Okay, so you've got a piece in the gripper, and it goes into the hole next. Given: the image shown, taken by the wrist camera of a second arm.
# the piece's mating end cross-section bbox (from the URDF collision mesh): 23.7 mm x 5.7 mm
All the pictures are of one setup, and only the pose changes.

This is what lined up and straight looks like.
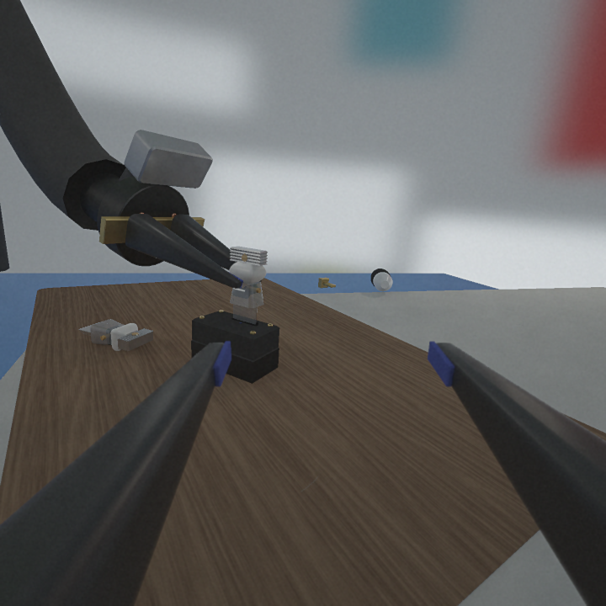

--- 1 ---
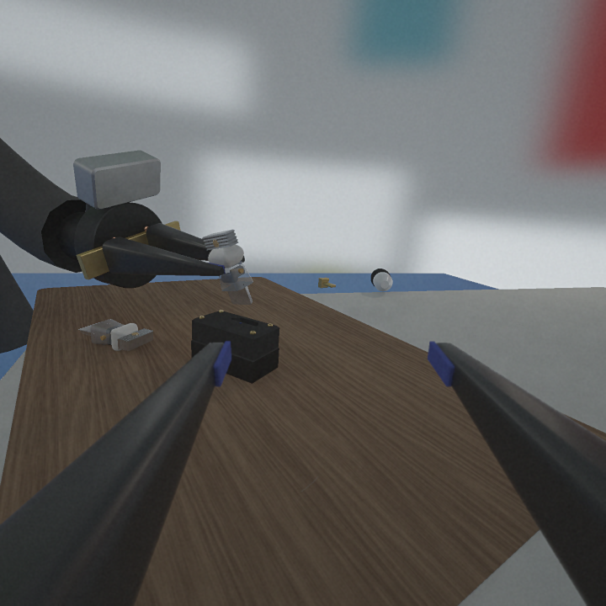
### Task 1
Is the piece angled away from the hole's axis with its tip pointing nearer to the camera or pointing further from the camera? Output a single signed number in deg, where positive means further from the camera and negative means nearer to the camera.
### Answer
1.6
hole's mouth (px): (246, 321)

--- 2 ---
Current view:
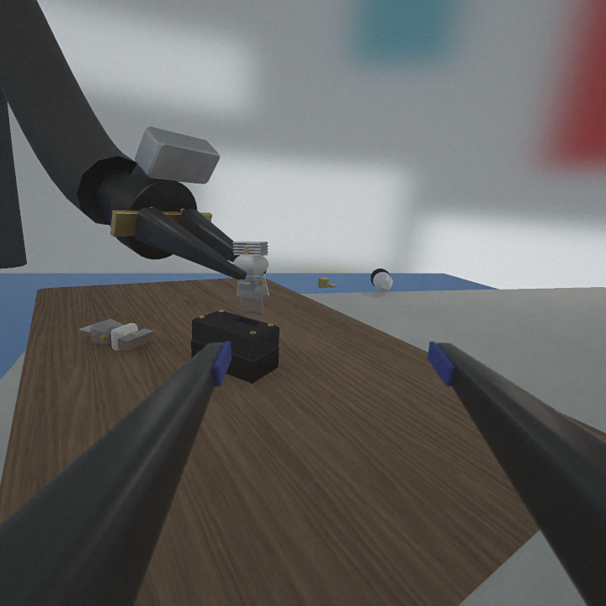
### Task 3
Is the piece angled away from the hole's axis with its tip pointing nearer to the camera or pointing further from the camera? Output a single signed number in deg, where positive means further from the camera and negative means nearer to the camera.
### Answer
-3.9
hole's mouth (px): (246, 321)

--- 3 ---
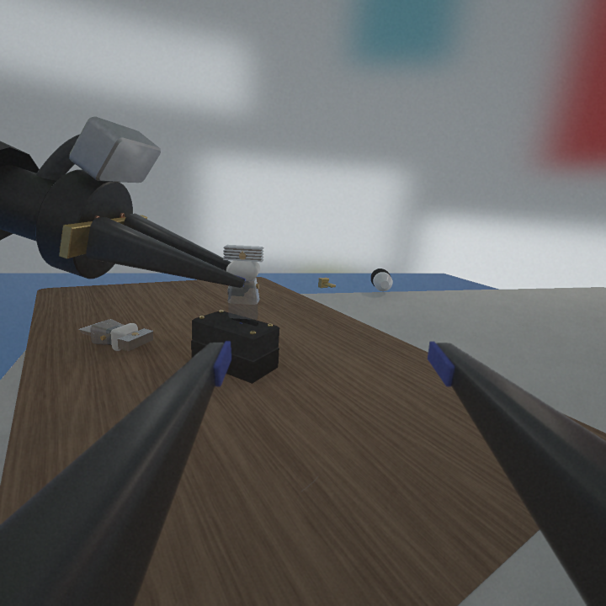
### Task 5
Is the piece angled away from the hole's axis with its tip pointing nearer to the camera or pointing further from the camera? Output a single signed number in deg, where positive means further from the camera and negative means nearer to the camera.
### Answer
1.4
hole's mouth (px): (246, 321)

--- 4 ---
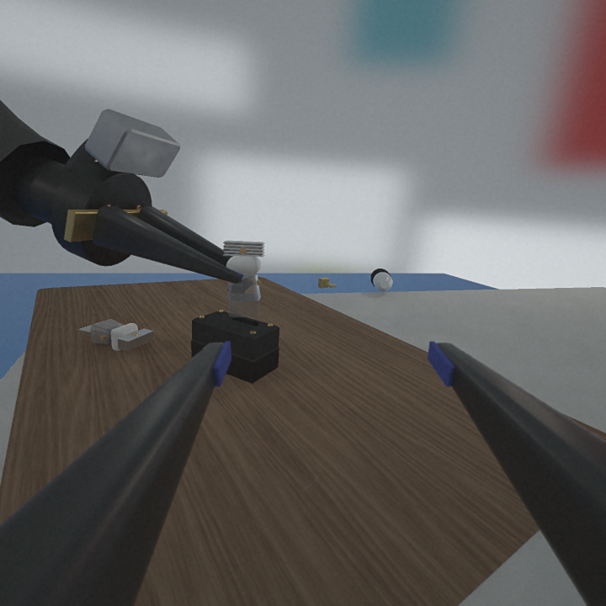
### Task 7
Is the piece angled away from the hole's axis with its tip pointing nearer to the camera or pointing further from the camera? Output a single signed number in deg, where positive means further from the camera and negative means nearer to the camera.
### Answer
-1.9
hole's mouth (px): (246, 321)

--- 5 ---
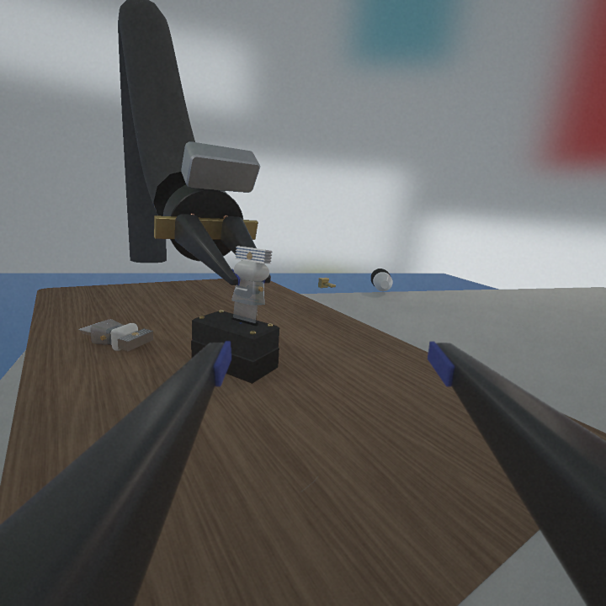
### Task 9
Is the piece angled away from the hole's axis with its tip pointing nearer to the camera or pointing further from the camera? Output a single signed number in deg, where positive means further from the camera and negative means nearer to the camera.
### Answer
-7.9
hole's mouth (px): (246, 321)
